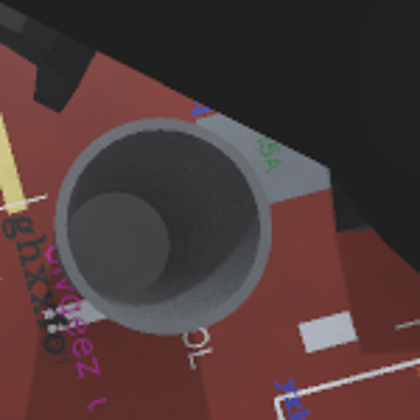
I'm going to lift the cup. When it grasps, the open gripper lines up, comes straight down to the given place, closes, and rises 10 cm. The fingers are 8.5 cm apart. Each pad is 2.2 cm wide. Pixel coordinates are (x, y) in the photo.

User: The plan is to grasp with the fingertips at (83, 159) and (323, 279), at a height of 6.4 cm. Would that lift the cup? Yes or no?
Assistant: No
